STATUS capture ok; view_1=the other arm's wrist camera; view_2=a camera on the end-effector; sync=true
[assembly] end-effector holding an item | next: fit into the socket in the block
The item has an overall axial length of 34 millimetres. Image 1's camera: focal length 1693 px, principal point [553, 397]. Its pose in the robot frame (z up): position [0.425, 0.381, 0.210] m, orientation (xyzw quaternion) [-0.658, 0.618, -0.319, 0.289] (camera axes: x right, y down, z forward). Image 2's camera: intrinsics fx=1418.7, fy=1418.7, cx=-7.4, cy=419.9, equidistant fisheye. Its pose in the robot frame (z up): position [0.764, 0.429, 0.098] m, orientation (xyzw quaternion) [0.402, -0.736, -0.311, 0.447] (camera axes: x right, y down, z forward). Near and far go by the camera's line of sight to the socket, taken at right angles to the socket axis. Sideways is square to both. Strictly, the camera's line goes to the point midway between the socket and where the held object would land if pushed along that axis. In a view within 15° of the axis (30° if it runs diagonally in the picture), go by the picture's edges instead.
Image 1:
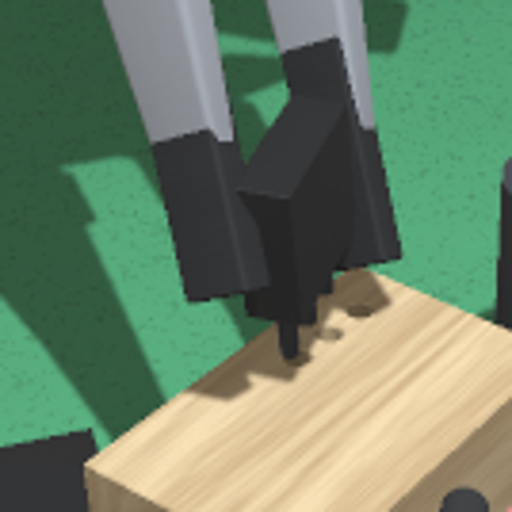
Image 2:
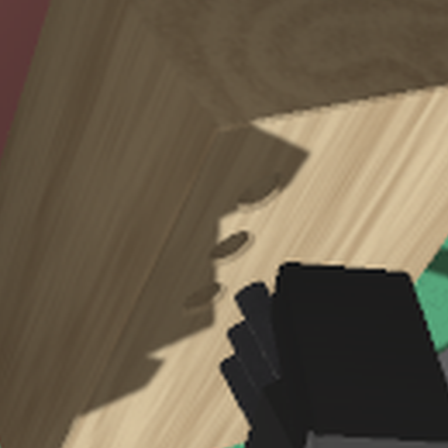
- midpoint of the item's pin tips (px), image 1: [308, 320]
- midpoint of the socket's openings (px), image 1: [329, 332]
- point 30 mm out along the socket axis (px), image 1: [325, 175]
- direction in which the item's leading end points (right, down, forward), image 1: [-0.02, 0.73, 0.68]
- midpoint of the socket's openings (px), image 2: [231, 249]
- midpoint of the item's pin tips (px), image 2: [240, 327]
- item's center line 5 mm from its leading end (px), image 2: [264, 372]
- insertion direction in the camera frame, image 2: [-0.41, -0.82, 0.41]
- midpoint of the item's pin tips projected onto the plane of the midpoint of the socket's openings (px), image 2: [212, 282]
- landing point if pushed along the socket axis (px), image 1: [309, 347]

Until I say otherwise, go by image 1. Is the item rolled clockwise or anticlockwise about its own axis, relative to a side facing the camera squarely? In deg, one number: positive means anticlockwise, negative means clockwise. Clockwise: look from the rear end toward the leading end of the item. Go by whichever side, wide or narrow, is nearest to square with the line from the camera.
-24

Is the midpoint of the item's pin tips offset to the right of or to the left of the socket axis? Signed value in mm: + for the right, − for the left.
-3.3

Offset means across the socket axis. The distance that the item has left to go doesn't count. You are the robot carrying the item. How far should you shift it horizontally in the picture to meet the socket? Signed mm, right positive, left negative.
+3.3 mm

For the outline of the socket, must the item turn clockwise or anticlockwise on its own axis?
clockwise

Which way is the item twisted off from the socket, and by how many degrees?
Counterclockwise, 19°

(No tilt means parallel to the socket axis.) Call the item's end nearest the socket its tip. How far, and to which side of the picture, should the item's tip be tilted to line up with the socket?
3° to the left

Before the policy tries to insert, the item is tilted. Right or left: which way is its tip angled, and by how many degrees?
Right, 3 degrees

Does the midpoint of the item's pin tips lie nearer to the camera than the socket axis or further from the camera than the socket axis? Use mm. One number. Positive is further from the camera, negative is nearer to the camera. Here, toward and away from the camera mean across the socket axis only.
-3.9

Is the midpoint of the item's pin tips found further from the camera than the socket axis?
no

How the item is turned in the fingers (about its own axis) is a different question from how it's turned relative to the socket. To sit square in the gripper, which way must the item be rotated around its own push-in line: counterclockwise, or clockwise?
It must be rotated clockwise, by 19 degrees.

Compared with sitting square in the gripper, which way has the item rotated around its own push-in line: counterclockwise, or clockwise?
It has rotated counterclockwise, by 19 degrees.
